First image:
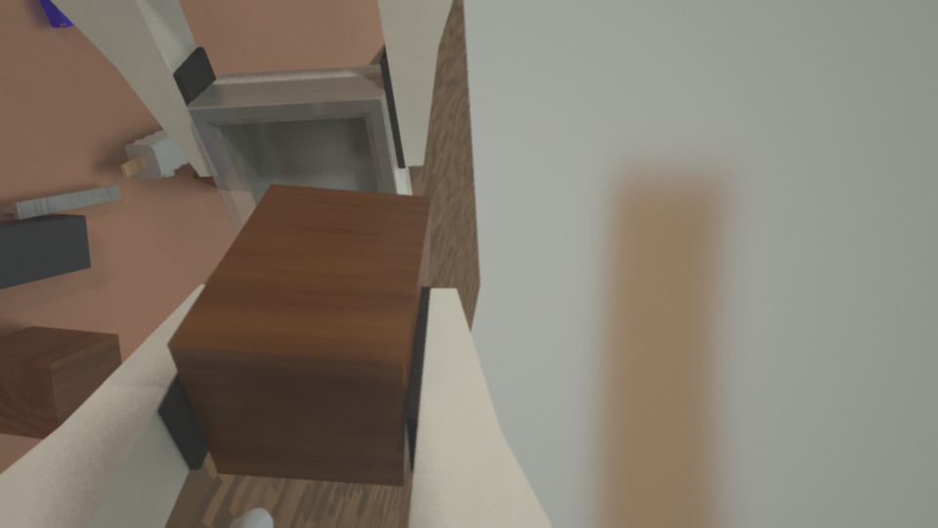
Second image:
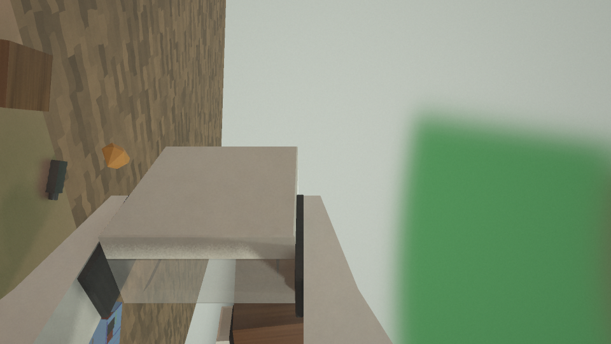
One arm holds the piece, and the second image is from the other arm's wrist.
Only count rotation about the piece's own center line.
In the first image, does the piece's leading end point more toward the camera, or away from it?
away
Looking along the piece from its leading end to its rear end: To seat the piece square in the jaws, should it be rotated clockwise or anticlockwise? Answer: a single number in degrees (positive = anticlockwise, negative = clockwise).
-3
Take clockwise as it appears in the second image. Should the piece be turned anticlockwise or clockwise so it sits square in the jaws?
clockwise
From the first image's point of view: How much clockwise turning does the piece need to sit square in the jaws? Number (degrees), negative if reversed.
-3
